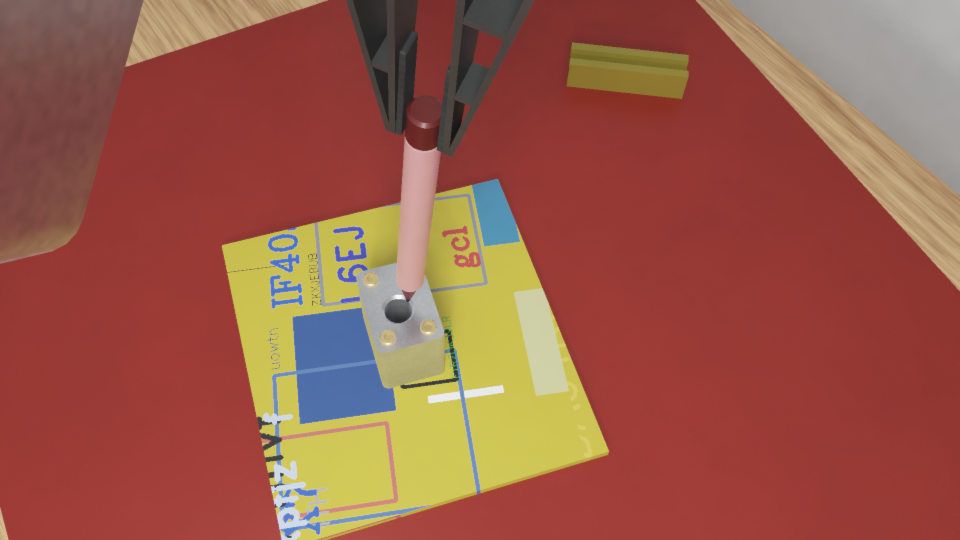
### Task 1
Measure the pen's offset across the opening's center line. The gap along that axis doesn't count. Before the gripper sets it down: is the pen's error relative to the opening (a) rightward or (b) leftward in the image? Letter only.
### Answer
a
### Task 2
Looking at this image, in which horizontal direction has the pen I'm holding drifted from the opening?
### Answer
To the right.
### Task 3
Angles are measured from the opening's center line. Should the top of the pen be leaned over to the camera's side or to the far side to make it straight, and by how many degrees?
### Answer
To the far side, 7 degrees.
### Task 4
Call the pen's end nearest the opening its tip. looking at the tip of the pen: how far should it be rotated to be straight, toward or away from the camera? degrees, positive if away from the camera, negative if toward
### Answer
-7°
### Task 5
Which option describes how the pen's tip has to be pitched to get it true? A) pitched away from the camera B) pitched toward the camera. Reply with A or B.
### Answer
B
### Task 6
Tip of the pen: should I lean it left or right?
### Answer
Right.
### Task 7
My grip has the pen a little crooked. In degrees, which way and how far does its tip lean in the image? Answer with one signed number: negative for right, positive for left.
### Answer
4°
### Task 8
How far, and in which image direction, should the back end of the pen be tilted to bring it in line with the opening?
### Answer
4° to the left
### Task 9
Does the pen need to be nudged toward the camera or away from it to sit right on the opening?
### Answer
Toward it
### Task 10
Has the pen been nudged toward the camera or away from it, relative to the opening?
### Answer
Away from it
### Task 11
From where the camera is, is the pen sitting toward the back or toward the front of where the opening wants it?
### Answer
back
